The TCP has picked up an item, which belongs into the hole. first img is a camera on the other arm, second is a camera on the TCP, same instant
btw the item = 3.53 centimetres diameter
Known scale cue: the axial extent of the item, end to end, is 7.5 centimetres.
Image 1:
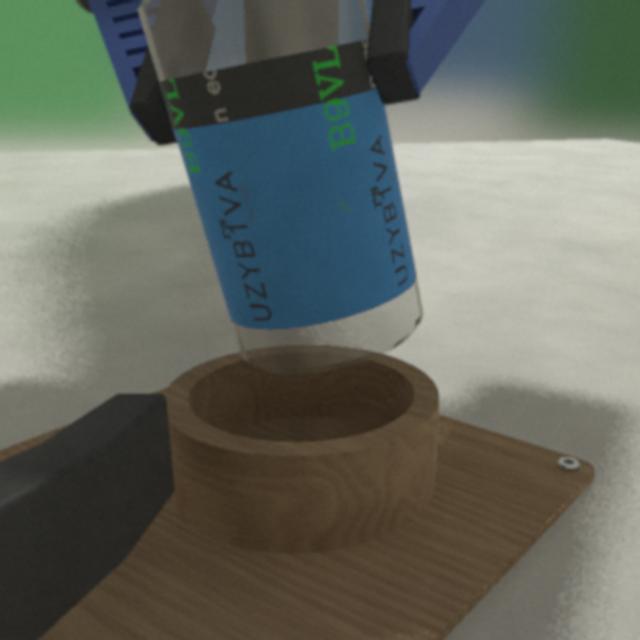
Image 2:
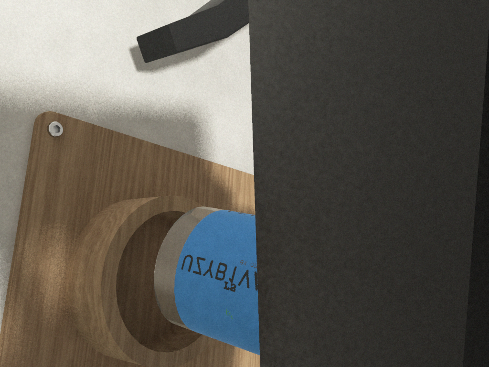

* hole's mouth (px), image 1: (303, 391)
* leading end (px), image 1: (334, 338)
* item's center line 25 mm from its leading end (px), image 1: (303, 209)
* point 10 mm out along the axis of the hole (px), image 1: (302, 343)
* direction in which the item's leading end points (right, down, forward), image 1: [0.18, 0.90, 0.40]
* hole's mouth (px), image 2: (175, 280)
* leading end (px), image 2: (192, 264)
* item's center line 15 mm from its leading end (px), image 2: (232, 275)
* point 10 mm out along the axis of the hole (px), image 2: (196, 281)
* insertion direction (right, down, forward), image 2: [-0.75, 0.08, 0.66]
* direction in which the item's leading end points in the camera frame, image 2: [-0.82, -0.11, 0.57]
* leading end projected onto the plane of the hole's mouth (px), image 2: (167, 263)
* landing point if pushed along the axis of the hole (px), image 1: (335, 391)
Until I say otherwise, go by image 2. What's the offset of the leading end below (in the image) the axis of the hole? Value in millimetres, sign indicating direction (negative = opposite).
-5
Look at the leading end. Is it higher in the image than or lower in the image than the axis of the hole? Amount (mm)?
5 mm higher
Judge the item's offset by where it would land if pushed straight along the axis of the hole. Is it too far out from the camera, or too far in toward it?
Too far in toward the camera, 3 mm.
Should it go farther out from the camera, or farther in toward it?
Farther out from the camera, 3 mm.
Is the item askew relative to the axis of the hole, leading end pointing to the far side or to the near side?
near side
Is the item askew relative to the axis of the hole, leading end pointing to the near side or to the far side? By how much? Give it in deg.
8.5 deg to the near side
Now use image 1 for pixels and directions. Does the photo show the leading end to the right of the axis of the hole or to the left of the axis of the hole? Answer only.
right
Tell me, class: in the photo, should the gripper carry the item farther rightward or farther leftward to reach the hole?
It should carry it farther leftward.
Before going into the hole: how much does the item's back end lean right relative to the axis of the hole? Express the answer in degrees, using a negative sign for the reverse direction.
-12.5
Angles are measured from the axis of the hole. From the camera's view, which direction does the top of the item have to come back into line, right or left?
Right
